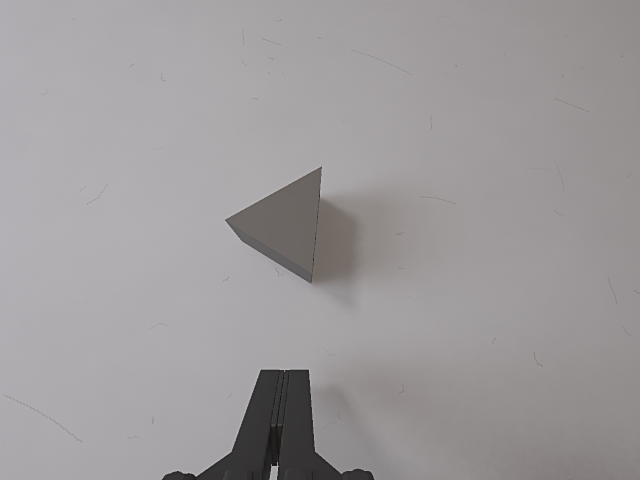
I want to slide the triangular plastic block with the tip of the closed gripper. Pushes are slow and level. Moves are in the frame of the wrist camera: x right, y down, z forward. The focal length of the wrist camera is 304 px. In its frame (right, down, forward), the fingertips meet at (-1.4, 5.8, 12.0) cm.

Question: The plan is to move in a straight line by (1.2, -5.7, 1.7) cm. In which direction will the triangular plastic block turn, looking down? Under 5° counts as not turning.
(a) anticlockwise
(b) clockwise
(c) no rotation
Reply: a
